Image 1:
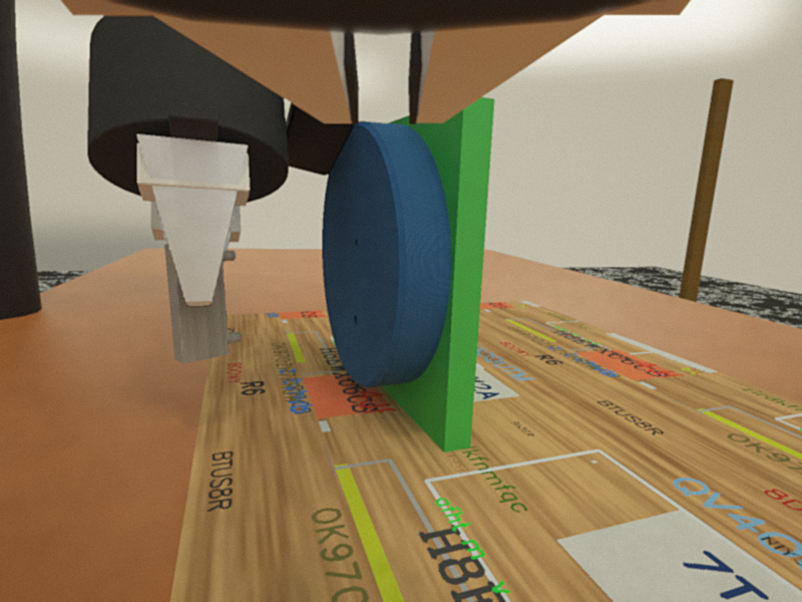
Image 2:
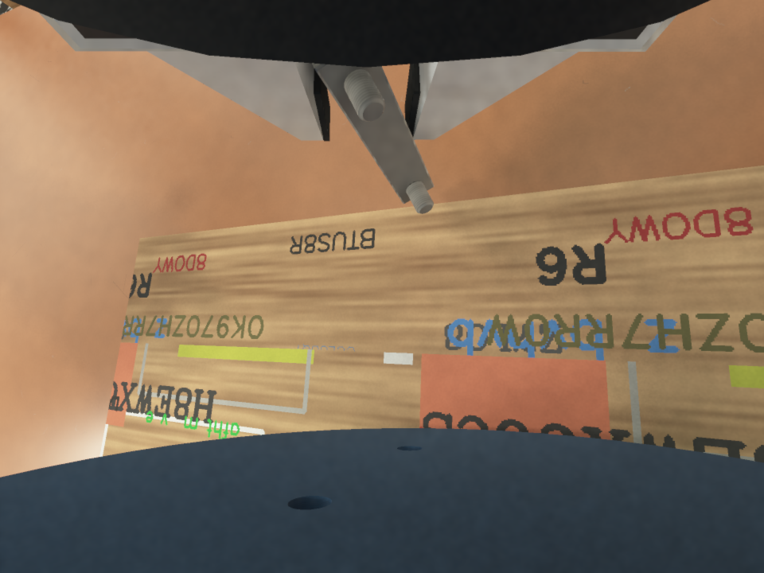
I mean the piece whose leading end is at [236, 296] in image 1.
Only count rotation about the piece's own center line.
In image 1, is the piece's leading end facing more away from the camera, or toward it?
Away
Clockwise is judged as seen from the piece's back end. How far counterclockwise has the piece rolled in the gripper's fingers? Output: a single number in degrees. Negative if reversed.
-22
